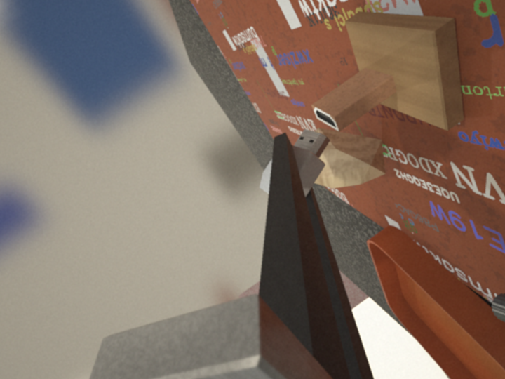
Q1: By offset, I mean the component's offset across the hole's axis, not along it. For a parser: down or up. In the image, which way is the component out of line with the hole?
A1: down
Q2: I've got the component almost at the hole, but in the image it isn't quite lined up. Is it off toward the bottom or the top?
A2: bottom
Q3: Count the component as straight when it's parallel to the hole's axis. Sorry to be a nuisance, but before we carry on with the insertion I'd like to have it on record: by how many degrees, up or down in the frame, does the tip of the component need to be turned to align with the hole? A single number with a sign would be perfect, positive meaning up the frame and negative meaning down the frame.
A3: -23°
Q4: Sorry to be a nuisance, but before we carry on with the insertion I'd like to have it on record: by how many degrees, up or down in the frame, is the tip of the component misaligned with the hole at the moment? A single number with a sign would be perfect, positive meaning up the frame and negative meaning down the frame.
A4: +23°
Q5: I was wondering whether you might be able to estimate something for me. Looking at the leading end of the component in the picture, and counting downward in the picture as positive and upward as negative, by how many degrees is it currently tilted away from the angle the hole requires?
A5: -23°
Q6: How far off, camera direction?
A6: 4.2 mm too close to the camera.
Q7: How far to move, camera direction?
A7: 4.2 mm away from the camera.
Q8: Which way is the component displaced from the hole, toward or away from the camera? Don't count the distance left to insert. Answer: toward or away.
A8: toward
